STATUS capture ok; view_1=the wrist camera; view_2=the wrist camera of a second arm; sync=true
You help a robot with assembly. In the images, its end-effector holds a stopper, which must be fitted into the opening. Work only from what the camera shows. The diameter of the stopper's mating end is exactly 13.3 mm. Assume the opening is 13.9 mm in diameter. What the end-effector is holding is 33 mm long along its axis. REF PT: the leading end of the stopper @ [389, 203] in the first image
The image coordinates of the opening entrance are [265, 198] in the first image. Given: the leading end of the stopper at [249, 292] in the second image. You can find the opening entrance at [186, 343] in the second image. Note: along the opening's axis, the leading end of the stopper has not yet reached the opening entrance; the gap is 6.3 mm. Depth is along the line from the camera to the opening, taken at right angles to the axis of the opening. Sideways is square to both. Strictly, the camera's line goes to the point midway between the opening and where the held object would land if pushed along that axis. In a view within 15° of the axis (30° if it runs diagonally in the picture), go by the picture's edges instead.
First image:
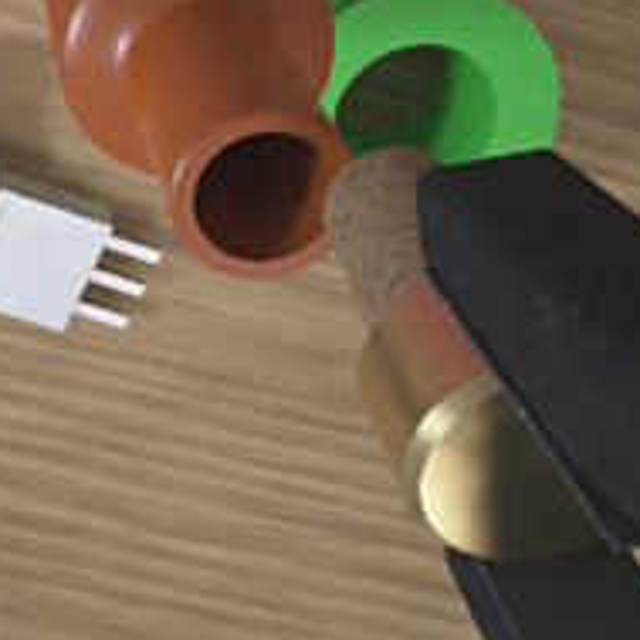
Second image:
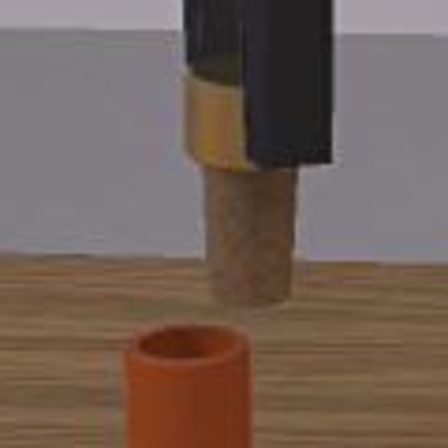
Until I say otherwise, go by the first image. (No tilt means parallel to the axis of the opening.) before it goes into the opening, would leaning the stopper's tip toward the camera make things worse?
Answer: yes
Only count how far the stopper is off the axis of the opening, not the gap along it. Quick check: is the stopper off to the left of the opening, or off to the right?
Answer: It's off to the right.
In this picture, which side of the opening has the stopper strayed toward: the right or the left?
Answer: It has strayed toward the right.
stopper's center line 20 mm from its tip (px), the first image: [472, 346]
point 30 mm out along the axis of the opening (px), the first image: [357, 387]
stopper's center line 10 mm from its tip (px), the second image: [249, 226]
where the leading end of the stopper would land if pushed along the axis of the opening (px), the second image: [250, 333]
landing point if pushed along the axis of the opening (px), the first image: [368, 172]
